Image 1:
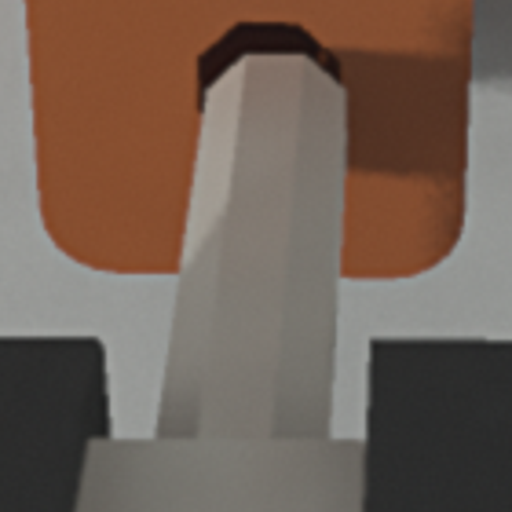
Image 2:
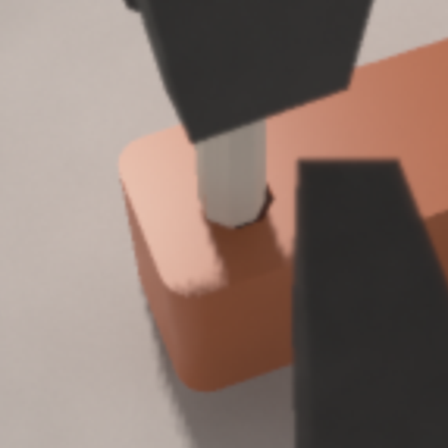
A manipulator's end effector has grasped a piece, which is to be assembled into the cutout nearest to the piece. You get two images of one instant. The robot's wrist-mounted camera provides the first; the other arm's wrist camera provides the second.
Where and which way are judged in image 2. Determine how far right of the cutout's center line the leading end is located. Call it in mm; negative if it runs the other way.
-0.9
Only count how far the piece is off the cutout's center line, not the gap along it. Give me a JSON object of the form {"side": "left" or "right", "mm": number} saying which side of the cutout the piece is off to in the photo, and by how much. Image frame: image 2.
{"side": "left", "mm": 0.9}
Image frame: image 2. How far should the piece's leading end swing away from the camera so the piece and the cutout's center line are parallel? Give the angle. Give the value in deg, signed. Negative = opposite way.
0
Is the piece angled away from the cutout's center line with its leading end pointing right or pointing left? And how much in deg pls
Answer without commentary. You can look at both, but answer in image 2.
left, 1°
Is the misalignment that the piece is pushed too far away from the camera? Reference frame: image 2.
No
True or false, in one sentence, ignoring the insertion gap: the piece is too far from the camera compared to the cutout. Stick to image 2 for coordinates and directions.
False, it is not too far from the camera.
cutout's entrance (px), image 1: (269, 86)
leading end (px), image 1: (277, 116)
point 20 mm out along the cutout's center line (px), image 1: (246, 301)
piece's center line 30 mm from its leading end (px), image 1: (242, 456)
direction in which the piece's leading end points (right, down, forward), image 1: [0.01, -0.54, 0.84]
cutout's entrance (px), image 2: (239, 198)
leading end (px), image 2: (231, 199)
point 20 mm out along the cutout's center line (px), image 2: (232, 96)
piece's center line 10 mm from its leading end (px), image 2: (230, 149)
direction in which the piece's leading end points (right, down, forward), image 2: [0.01, 0.58, 0.82]
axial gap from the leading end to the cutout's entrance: 1.2 mm
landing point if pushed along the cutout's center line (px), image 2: (232, 204)
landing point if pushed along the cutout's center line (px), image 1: (278, 104)
